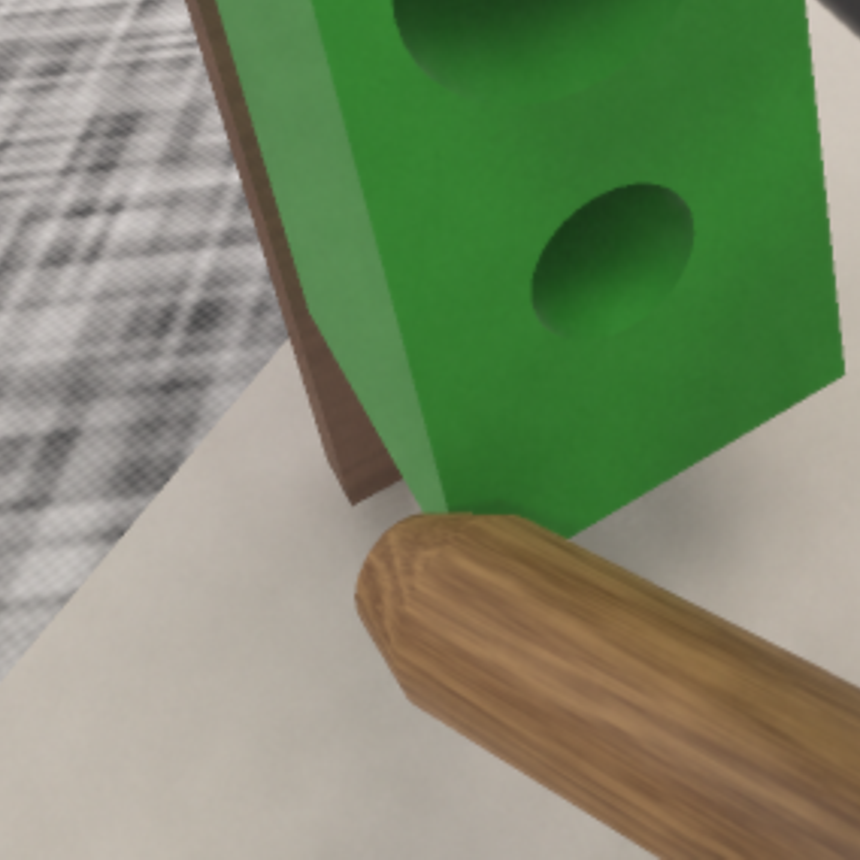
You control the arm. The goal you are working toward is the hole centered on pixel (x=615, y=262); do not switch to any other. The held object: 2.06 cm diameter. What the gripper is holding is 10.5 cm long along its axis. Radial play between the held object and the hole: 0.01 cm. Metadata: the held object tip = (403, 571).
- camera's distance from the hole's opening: 21.2 cm
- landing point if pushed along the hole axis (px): (395, 556)

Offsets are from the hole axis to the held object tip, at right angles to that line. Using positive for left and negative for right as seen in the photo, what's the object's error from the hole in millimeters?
+37 mm

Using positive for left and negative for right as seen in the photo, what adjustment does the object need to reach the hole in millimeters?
-37 mm
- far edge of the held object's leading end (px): (428, 601)
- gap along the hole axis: 2 mm

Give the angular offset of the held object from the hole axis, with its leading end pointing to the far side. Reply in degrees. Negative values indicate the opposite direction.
2.9

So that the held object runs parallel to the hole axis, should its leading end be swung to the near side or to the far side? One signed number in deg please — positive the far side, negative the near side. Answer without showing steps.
-2.9
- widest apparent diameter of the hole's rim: 188 px
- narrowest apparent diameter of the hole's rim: 125 px
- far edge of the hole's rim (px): (645, 316)
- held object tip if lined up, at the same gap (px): (624, 273)
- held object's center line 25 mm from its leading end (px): (555, 656)

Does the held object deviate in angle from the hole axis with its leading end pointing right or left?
left

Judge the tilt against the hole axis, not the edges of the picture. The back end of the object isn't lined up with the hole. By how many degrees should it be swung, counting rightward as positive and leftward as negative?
-20.9°

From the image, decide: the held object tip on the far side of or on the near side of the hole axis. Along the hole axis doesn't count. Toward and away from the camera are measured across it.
far side
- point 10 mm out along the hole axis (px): (655, 310)
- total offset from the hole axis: 40 mm
